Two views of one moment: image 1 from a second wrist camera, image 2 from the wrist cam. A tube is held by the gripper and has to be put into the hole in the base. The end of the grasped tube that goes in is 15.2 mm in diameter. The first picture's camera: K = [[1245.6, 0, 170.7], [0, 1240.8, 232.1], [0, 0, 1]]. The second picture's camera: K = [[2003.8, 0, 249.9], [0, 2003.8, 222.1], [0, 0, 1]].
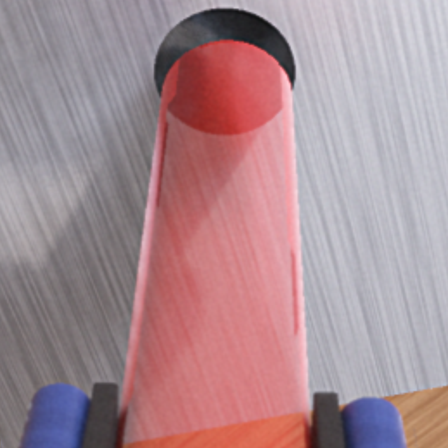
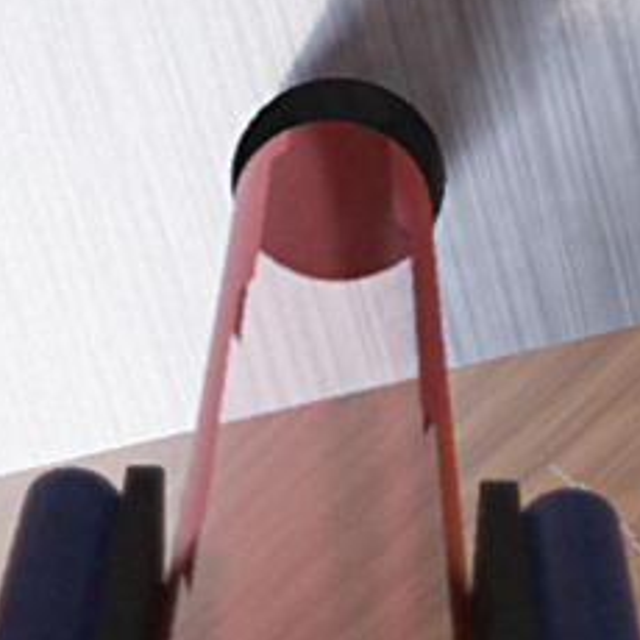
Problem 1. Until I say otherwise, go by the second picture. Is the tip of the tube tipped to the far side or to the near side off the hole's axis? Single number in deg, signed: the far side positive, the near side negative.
0
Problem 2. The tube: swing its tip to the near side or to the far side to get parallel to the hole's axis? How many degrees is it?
0°
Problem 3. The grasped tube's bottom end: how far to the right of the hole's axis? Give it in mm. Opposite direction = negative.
-0.4
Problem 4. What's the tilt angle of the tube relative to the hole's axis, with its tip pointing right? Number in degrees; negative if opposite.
0
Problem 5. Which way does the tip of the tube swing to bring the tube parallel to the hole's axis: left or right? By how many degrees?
0°
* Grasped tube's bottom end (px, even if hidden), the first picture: (226, 96)
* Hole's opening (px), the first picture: (224, 73)
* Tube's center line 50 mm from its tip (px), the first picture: (216, 369)
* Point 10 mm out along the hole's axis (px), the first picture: (222, 112)
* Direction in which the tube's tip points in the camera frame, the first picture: [0.05, -0.55, 0.83]
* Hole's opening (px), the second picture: (337, 181)
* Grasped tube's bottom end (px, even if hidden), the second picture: (331, 211)
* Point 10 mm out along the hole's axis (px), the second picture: (336, 224)
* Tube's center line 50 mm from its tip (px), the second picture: (319, 527)
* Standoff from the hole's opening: 6.4 mm
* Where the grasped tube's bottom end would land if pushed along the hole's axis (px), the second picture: (332, 184)
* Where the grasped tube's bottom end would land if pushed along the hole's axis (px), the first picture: (227, 71)
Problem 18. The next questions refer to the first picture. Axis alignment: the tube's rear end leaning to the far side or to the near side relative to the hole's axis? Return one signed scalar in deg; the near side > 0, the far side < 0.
0
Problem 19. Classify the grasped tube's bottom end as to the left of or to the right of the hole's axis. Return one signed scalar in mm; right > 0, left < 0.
0.4
